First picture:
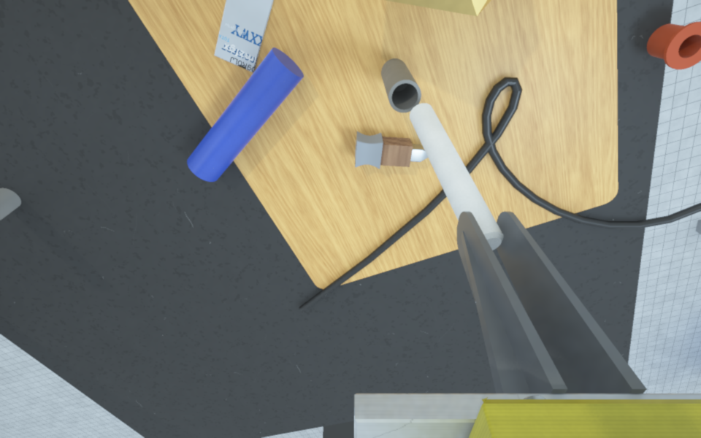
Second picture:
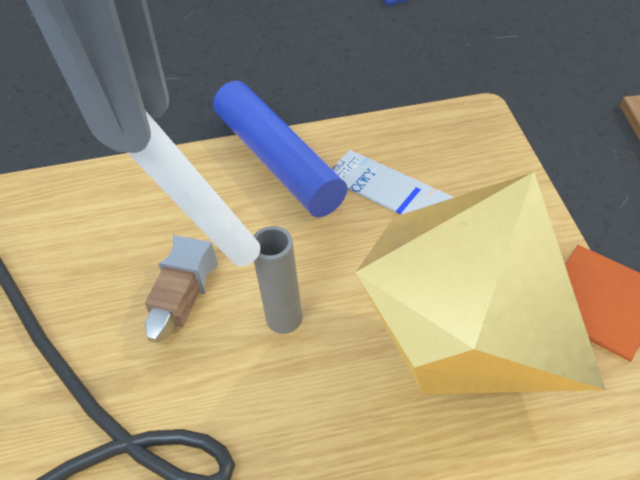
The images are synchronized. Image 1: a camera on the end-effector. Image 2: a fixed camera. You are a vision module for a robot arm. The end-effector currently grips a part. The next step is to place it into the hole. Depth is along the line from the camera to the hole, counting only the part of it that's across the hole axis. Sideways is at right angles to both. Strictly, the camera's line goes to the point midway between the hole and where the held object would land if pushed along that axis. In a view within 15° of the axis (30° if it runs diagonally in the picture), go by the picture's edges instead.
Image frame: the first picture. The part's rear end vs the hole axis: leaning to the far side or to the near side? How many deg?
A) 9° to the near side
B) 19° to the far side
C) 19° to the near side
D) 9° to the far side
B
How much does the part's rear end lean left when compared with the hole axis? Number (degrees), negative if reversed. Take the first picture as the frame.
-1
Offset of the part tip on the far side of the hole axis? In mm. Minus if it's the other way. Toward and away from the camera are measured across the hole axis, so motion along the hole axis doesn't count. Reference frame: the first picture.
11
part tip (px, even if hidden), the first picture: (420, 112)
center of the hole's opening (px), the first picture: (404, 96)
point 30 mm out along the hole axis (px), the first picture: (412, 115)
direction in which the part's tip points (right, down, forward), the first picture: [-0.17, -0.76, 0.63]
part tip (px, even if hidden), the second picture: (247, 253)
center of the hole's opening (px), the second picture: (271, 242)
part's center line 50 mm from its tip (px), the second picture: (183, 183)
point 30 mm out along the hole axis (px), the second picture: (262, 192)
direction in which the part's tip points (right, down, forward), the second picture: [0.34, 0.50, 0.80]
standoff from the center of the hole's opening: 2 mm
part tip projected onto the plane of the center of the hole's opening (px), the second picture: (247, 256)
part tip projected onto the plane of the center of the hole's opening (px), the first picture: (419, 111)
